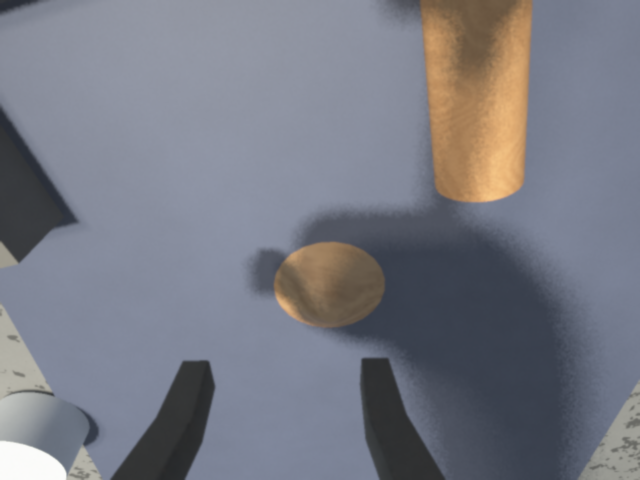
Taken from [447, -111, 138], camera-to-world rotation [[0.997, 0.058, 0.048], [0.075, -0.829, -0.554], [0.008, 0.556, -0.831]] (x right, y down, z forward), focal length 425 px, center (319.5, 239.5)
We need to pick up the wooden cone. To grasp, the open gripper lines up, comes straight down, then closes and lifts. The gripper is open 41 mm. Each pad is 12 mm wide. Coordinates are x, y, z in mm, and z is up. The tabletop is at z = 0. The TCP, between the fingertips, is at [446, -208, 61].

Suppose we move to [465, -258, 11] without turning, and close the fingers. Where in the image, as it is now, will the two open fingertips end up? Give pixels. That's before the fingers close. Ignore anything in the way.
[288, 359] and [380, 357]

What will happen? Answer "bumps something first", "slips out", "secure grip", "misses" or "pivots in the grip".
misses

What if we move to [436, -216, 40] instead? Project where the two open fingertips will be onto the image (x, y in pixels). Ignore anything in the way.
[198, 336] and [323, 334]

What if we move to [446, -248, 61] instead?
[220, 454] and [344, 452]
